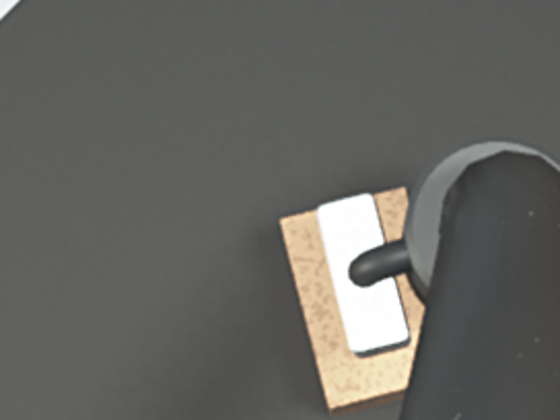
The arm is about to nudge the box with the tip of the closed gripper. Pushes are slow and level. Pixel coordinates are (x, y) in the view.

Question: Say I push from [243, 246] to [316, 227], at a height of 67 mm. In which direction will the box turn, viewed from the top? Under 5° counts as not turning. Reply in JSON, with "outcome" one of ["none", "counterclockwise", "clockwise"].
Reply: {"outcome": "clockwise"}
